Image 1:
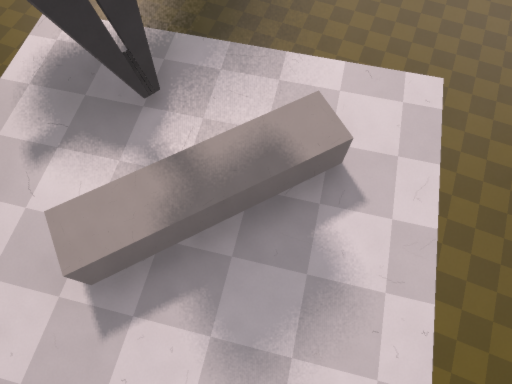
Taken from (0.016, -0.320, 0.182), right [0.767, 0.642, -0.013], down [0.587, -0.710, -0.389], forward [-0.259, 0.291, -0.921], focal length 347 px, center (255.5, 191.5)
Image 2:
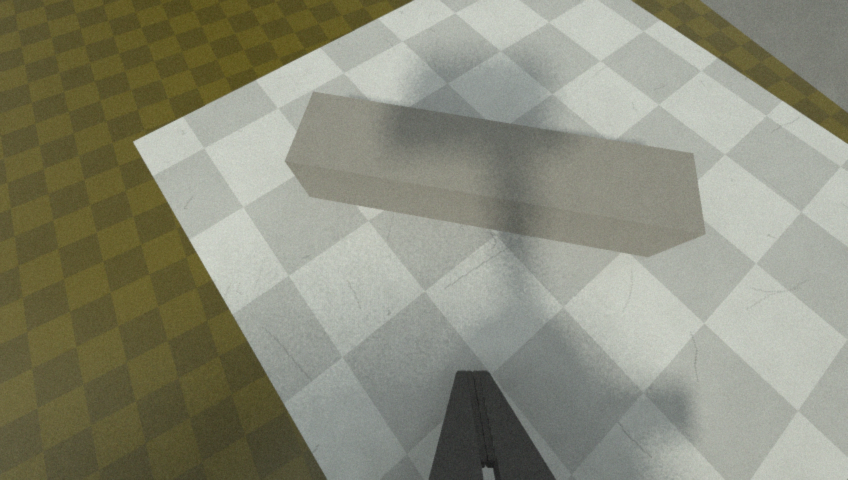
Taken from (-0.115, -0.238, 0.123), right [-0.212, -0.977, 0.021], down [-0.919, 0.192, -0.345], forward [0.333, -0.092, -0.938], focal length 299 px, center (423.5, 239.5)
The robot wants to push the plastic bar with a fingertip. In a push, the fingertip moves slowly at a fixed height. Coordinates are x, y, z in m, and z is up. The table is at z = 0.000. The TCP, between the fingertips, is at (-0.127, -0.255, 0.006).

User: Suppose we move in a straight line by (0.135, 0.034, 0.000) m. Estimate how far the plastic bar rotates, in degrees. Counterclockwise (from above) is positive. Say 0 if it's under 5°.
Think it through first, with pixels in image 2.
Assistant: The push goes from (471, 374) to (333, 101).
In image 2, it goes mostly up.
The center of mass is at (485, 176). Projected to the push's height, it's at (481, 186).
The push's line passes left of the center of mass.
Pushing up, left of the center of mass, turns it clockwise.
Answer: -27

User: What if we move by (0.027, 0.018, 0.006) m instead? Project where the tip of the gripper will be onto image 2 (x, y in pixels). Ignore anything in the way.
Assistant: (406, 307)

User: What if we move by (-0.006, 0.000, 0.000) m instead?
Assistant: (476, 392)

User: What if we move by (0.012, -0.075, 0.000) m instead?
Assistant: (645, 296)

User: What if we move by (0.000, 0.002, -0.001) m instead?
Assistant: (464, 375)
